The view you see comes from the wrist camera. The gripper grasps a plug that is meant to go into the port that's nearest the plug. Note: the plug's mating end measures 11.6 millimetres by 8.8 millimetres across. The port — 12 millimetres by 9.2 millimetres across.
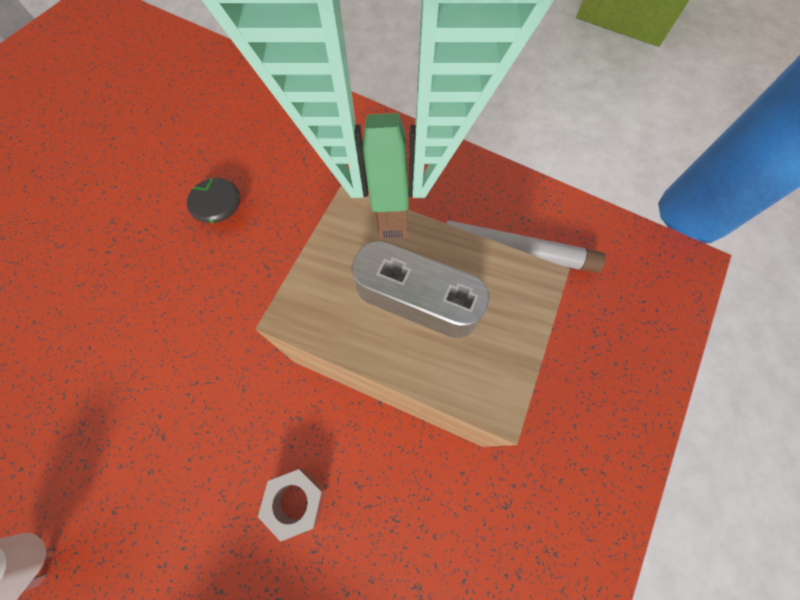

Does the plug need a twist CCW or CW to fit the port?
It needs a 23° twist CW.

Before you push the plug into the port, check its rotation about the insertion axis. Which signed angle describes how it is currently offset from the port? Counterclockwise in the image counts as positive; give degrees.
+23°

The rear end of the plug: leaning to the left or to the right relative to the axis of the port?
Left

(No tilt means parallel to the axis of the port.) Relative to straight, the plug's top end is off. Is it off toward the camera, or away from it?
away

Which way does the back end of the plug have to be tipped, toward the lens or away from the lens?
Toward the lens

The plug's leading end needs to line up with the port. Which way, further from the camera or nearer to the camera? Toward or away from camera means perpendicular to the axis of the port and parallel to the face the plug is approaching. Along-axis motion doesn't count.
Nearer

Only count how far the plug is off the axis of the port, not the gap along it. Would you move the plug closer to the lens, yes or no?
Yes
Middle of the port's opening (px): (393, 272)
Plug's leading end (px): (393, 232)
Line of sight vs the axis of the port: 26°
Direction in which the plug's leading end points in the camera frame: [0.06, 0.62, 0.78]
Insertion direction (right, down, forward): [0.00, 0.37, 0.93]
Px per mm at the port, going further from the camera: 1.9
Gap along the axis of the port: 29.5 mm
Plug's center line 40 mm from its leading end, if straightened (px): (391, 163)
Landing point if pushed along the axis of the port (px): (394, 265)
